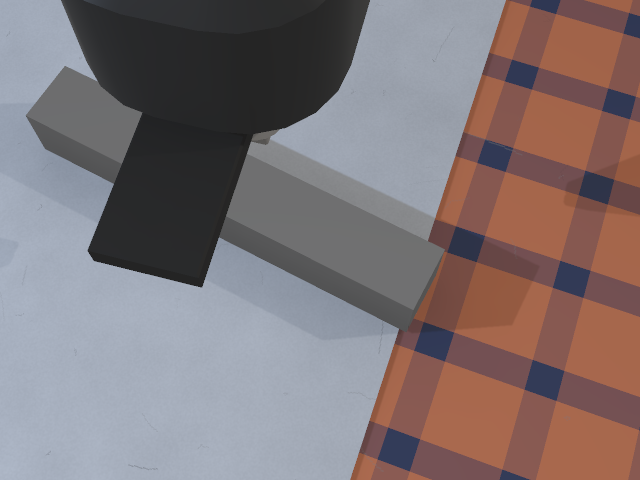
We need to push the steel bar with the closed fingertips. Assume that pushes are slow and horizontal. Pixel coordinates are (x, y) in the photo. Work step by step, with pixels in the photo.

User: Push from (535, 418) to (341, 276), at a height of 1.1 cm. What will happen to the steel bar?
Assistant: Center of mass: (231, 195)
The line of the push goes through the center of mass.
That leaves almost no lever to turn it.
Answer: It slides along with almost no turn.
